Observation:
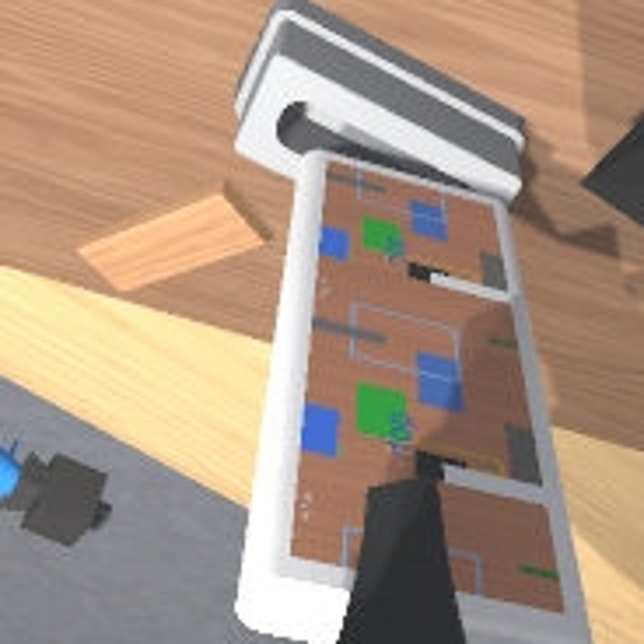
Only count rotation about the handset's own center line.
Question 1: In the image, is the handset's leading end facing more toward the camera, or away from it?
Away
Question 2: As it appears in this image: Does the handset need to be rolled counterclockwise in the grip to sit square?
Yes
